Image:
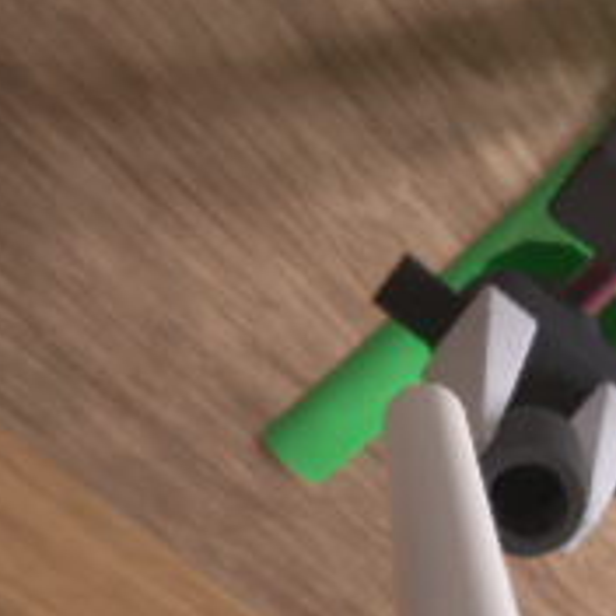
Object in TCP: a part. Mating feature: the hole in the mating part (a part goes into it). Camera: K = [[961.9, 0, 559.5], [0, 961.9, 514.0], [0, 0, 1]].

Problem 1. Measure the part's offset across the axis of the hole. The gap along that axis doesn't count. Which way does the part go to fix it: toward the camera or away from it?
Away from the camera, 13.2 mm.
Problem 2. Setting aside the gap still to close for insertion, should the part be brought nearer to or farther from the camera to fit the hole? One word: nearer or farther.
farther
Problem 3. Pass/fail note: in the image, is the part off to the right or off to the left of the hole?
Off to the left
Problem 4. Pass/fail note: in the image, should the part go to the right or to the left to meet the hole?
To the right
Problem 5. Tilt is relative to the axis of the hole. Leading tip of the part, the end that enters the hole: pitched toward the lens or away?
Toward the lens
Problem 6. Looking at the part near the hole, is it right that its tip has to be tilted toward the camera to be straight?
No
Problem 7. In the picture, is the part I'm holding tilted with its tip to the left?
Yes
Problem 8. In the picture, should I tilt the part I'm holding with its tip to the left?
No
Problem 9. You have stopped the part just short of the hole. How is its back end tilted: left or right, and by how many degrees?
Right, 13°
